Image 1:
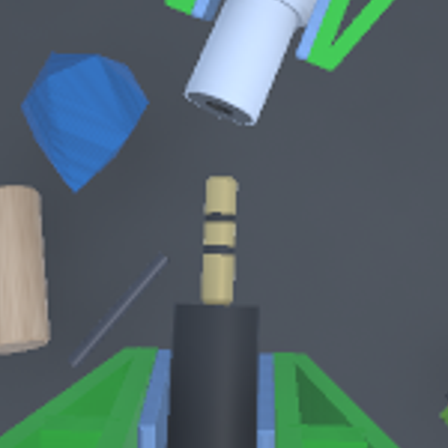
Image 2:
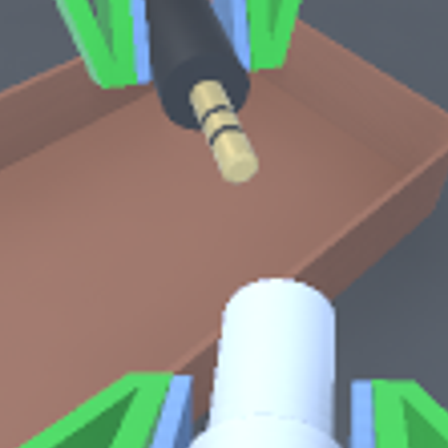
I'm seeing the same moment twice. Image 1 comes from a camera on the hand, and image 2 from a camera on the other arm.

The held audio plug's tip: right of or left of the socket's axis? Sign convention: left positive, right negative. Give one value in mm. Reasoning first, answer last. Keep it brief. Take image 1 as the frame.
Tip at (221, 177), socket at (219, 108)
Gap along the axis ≈ 9.5 mm
Pushed straight in, it lands at (253, 102)
Its miss has a component of 28.5 px right
Scale that way ≈ 8.1 px/mm
Offset = 28.5 / 8.1 = 3.5 mm
Final answer: -3.5
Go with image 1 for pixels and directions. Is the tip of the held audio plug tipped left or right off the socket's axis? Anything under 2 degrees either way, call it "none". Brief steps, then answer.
Tip at (221, 177)
20 mm back along its center line: (214, 363)
If it were straight, that would be at (149, 348)
The difference has a component of 65.7 px right
At about 9.33 px/mm, that's 65.7 / 9.33 = 7.0 mm
Its back end leans asin(7.0 / 20) = 20° that way, so its tip points left
Final answer: Left
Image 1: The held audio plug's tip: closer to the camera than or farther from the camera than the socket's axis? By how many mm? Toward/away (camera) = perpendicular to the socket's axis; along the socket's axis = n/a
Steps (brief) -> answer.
Image 1: tip at (221, 177), socket at (219, 108)
Image 2: tip at (241, 171), socket at (279, 320)
Let g be the gap along the axis, d the offset away from image 1's camera, and s the offset to the right in image 1
s ≈ 3.5 mm
In image 1 it looks 7.1 mm out along the axis: 0.97 g + 0.23 d = 7.1
In image 2 it looks 13.1 mm out along the axis: 0.72 g - 0.69 d - 0.09 s = 13.1
Solving: g = 9.6 mm, d = -9.5 mm
Final answer: 9.5 mm closer
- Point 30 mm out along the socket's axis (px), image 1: (121, 335)
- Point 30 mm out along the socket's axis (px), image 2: (296, 123)
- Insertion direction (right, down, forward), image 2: [-0.02, 0.49, -0.87]
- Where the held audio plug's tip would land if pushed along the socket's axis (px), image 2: (231, 240)
